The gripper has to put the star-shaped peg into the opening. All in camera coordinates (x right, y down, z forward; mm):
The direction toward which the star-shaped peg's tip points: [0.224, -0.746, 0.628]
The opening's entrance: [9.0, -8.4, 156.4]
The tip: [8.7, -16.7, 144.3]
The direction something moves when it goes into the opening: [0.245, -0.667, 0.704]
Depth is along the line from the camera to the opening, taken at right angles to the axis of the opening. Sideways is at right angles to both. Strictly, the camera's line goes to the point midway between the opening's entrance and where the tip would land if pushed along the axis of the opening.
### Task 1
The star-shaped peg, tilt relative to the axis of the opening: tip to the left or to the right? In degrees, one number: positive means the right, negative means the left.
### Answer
-2
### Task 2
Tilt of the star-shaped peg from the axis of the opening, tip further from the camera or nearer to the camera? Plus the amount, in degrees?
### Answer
6° nearer
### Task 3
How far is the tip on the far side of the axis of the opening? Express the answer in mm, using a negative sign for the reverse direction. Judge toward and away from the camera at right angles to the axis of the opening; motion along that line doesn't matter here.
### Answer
-14.0
